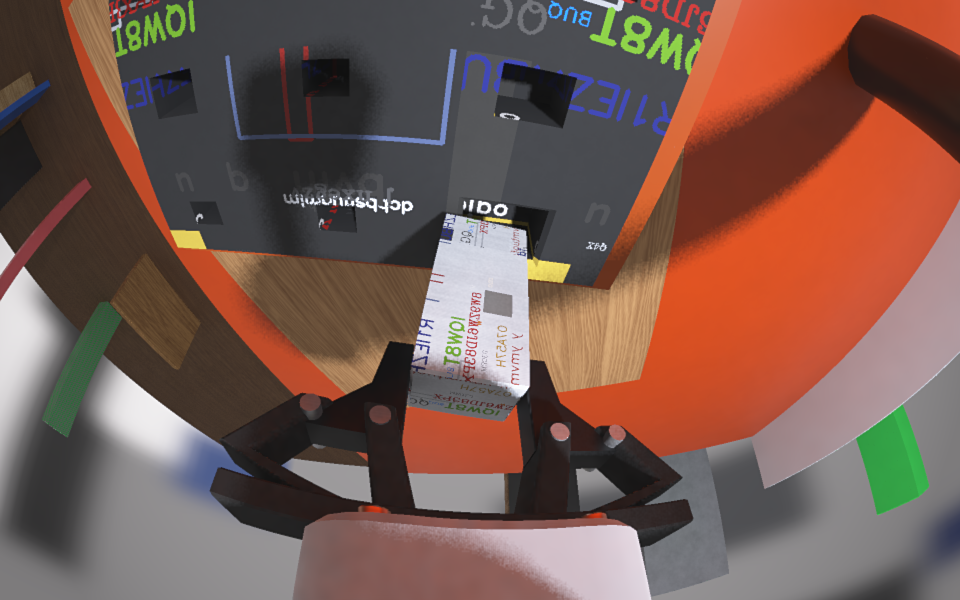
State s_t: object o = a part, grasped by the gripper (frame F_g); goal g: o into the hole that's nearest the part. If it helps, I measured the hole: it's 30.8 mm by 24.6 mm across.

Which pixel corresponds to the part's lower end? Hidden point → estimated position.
(480, 244)
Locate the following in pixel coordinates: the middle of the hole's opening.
(501, 234)
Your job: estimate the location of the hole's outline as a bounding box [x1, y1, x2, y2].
[456, 202, 549, 263]
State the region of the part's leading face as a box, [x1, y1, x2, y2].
[440, 214, 523, 271]
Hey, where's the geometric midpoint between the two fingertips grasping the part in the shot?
(466, 363)
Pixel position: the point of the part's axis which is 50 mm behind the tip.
(467, 361)
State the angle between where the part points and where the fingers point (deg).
12°
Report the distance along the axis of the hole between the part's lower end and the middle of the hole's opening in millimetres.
4.3 mm
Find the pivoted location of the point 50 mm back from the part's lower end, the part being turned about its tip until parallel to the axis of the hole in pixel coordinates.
(480, 363)
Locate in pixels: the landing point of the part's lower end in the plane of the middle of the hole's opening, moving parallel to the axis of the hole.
(480, 237)
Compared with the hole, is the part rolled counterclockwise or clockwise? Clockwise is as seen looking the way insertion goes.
Clockwise
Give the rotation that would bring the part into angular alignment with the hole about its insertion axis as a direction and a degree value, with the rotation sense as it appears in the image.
anticlockwise 4 deg
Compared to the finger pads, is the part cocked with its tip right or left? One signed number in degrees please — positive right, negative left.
3
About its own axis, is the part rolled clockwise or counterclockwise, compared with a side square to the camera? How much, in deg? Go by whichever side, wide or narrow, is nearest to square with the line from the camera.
Clockwise, 7°
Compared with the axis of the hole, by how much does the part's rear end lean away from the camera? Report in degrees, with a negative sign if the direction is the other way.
-1
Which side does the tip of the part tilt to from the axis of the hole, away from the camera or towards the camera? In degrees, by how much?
Away, 1°
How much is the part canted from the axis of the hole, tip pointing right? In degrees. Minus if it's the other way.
4
